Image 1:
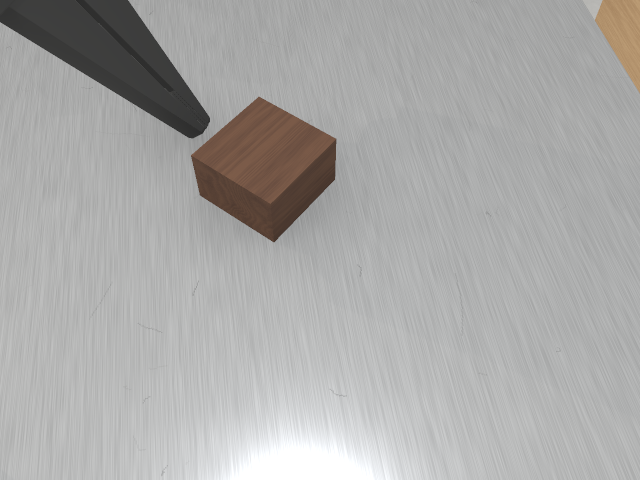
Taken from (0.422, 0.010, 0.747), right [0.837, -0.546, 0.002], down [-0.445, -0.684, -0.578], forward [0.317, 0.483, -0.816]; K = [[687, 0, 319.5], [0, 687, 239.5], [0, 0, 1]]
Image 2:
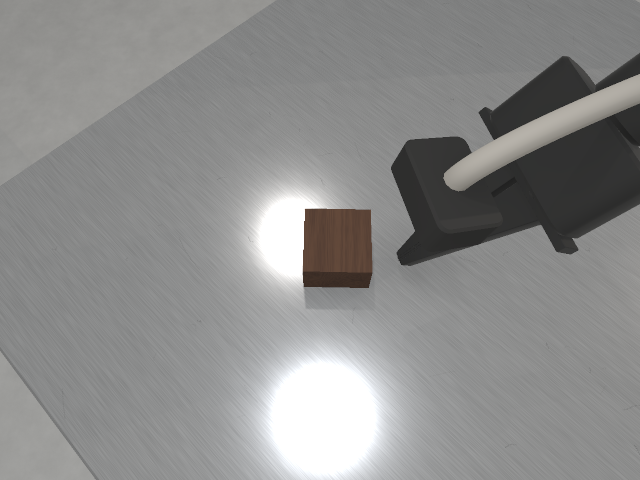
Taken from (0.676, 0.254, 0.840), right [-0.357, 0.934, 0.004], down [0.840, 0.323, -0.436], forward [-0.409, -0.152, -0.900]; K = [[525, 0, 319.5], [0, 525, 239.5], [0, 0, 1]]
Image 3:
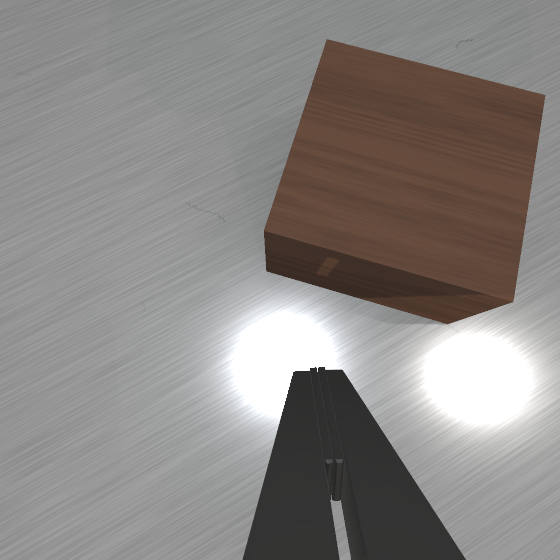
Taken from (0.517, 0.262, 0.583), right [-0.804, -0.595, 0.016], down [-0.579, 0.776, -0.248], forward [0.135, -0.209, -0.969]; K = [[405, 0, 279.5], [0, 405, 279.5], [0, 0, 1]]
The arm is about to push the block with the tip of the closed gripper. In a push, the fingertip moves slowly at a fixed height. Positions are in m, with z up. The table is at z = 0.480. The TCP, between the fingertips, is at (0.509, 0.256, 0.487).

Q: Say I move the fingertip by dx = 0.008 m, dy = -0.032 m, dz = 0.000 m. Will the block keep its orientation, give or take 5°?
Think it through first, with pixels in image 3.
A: The push goes from (316, 384) to (363, 257).
In image 3, it goes mostly up.
The center of mass is at (391, 192). Projected to the push's height, it's at (383, 205).
The push's line passes through the center of mass.
Pushing up, through the center of mass, slides it with almost no turn.
Answer: Yes.

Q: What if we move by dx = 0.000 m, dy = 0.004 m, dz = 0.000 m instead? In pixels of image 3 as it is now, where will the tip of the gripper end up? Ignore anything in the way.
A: (307, 397)

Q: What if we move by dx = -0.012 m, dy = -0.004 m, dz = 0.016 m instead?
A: (389, 403)
